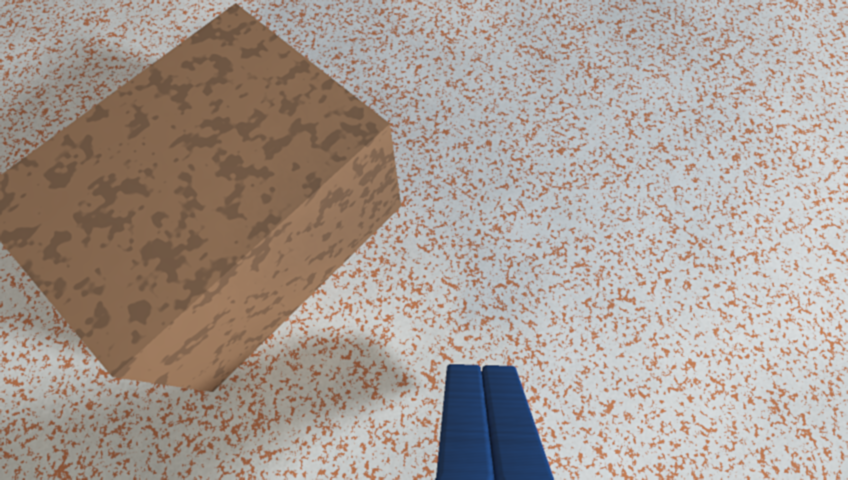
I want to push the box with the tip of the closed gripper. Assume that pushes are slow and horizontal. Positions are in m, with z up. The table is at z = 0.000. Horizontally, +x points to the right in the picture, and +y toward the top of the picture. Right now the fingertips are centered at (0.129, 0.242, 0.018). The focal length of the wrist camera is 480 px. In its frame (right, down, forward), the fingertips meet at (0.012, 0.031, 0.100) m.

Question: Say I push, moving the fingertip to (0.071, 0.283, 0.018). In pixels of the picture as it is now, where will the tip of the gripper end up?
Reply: (232, 209)

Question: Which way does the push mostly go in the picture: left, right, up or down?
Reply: left

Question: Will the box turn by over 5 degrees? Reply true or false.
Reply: false
